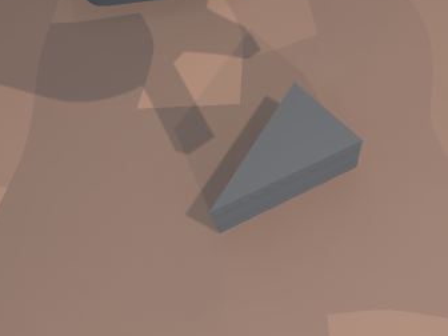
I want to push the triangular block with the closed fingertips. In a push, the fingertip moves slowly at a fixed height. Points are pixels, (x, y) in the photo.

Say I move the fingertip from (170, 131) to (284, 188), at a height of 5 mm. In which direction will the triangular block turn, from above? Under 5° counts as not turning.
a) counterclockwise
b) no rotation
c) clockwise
a
